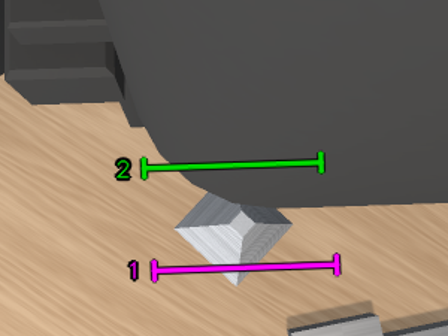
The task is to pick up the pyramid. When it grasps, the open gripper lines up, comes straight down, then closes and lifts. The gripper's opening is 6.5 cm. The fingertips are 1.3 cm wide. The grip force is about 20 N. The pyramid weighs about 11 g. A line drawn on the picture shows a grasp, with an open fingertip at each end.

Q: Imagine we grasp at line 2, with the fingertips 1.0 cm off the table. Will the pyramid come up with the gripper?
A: No
